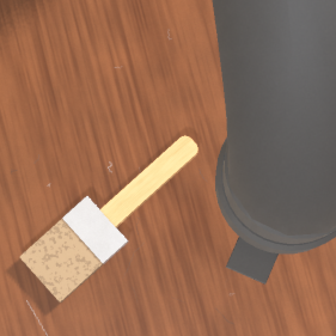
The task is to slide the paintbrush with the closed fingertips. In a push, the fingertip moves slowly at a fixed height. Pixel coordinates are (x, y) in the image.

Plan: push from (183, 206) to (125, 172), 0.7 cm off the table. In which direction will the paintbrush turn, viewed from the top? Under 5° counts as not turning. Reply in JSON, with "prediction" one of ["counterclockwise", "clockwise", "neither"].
{"prediction": "counterclockwise"}
